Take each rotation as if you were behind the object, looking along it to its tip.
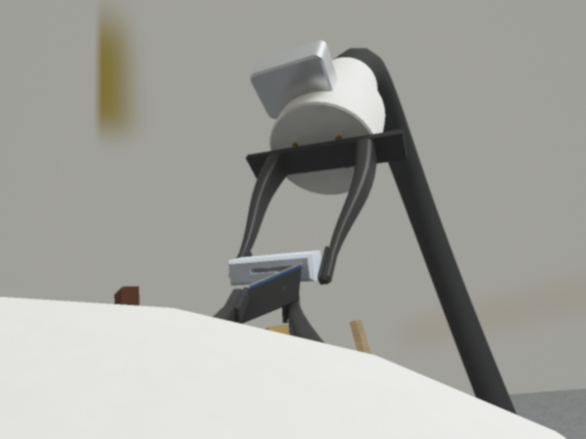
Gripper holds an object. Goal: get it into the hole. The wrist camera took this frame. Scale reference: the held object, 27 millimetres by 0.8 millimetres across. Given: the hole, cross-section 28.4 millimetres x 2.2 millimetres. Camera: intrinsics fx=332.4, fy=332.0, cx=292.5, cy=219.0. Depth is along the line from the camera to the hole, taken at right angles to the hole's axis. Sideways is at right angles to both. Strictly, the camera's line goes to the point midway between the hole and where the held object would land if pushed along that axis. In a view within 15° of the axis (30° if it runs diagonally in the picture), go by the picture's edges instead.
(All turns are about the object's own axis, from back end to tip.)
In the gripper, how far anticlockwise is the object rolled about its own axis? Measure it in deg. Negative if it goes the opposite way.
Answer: +23
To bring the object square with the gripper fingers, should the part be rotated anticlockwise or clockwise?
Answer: Clockwise
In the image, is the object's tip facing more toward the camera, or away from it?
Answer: Away
